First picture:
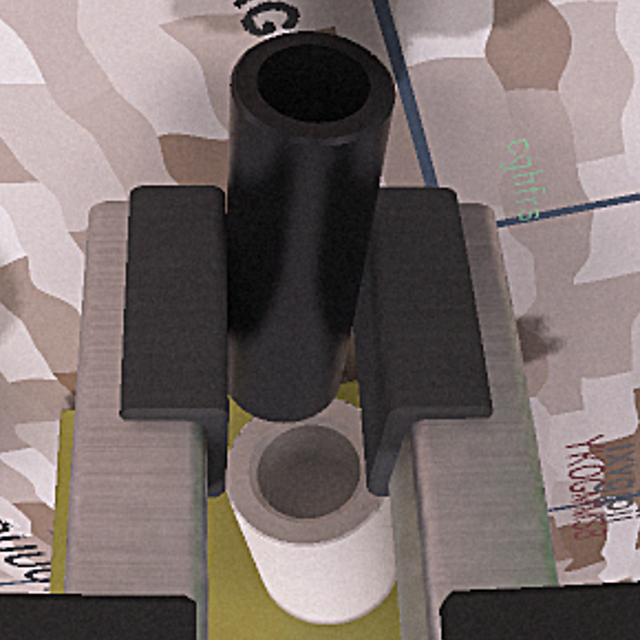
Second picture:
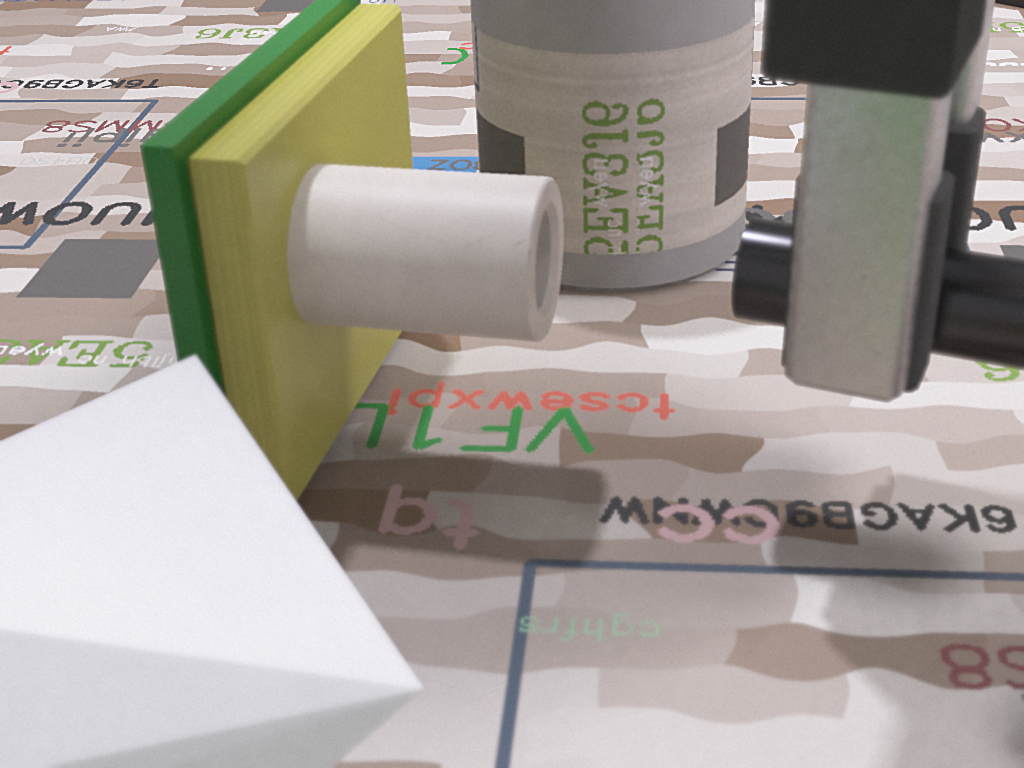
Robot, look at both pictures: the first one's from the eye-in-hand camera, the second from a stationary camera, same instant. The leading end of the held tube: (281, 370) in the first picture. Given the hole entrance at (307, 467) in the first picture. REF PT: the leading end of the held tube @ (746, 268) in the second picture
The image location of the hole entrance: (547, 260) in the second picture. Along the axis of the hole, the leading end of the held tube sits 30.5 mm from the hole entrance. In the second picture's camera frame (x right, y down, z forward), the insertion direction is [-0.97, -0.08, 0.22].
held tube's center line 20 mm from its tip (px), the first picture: (292, 275)
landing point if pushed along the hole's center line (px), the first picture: (308, 473)
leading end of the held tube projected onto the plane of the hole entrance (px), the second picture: (547, 254)
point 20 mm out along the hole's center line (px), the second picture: (676, 268)
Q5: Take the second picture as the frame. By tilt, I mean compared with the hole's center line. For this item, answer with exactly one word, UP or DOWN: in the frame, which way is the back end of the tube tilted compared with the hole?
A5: DOWN
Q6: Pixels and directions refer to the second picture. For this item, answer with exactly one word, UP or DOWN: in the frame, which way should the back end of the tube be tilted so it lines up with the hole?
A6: UP
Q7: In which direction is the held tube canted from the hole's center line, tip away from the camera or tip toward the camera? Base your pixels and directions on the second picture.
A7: away
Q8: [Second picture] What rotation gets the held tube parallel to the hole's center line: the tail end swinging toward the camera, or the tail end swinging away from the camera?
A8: away
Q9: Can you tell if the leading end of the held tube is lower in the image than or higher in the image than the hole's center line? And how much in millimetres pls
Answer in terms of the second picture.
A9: 1 mm higher
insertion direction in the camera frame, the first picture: [0.19, 0.55, 0.81]
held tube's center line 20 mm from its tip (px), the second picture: (881, 290)
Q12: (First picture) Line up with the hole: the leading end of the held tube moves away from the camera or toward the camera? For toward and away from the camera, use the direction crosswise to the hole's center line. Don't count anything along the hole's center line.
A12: away
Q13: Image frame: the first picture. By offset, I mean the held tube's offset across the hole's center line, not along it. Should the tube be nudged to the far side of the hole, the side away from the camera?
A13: Yes
